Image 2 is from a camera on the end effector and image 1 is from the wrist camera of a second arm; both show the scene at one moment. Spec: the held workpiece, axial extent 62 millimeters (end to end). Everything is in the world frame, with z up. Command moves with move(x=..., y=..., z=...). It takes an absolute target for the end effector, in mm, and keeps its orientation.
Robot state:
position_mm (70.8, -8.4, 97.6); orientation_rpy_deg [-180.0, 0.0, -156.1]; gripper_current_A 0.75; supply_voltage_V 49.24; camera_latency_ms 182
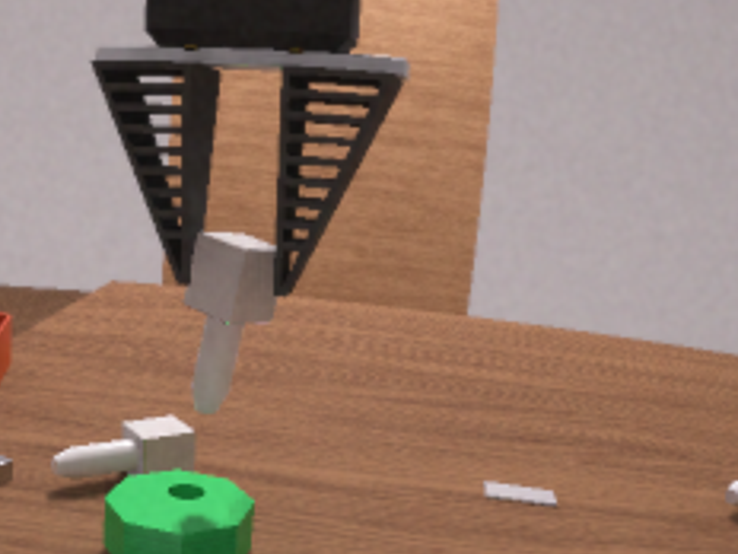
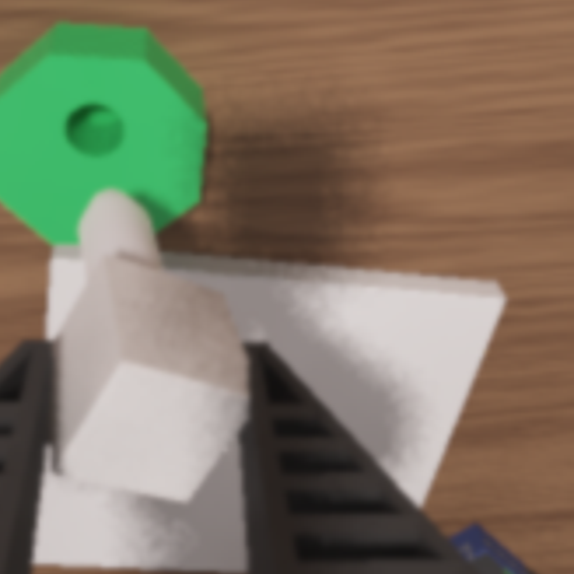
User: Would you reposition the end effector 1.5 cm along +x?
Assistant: move(x=85.8, y=-8.4, z=97.6)
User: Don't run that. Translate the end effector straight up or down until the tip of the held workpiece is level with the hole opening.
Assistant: move(x=70.8, y=-8.4, z=64.8)
